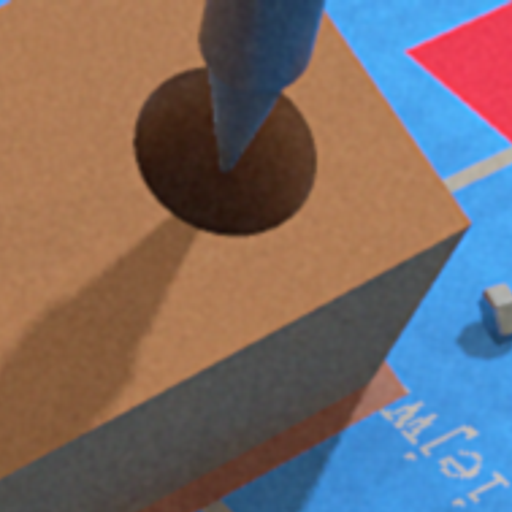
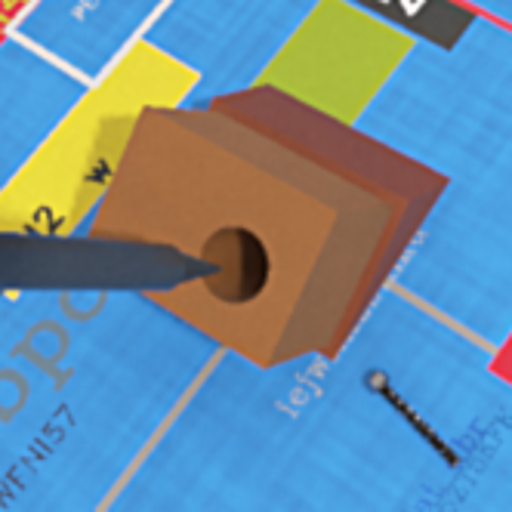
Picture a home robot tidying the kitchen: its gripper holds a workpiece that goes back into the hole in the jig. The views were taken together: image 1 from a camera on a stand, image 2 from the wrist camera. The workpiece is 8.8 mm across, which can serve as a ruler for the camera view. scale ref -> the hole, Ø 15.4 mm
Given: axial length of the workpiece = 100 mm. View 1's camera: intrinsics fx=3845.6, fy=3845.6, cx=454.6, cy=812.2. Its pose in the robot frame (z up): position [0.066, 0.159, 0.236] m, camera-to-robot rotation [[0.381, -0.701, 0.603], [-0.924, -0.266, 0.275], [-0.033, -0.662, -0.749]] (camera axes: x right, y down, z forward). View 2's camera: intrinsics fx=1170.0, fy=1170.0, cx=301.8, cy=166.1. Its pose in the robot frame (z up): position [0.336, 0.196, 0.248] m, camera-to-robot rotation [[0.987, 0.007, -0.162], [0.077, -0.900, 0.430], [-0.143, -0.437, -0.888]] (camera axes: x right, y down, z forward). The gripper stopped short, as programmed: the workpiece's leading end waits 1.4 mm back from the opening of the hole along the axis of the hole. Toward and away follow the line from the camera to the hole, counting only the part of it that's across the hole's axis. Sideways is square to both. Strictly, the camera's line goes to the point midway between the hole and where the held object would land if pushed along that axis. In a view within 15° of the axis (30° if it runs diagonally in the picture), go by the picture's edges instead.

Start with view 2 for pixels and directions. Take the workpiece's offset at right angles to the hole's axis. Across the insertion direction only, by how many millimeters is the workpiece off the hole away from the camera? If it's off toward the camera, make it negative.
+2.3 mm
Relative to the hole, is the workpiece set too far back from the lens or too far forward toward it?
Too far back from the lens, 2.3 mm.
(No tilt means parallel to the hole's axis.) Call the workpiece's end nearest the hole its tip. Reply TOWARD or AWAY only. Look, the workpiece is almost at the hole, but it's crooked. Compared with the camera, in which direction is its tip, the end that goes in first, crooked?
TOWARD
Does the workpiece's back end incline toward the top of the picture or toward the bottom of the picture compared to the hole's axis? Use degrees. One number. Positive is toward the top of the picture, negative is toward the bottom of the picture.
6
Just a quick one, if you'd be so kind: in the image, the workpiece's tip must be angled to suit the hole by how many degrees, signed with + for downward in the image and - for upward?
-6°
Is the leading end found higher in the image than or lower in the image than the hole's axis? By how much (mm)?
0.4 mm lower
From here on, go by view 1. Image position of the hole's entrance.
(225, 151)
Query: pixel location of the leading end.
(225, 167)
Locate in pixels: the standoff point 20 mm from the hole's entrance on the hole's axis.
(283, 32)
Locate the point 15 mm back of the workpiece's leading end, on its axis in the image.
(247, 77)
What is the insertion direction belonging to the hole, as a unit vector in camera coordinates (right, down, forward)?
[-0.27, 0.30, 0.91]
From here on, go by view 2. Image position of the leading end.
(220, 269)
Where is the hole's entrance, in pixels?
(233, 265)
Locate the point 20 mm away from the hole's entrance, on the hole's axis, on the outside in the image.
(184, 273)
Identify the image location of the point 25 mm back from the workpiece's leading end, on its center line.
(150, 266)
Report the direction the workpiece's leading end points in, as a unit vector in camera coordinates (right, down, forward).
[0.44, 0.10, 0.89]
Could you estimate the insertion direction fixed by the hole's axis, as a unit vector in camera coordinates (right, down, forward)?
[0.39, 0.00, 0.92]
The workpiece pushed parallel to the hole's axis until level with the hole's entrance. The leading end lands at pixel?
(224, 268)
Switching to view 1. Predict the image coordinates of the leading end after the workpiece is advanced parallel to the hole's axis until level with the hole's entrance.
(221, 175)
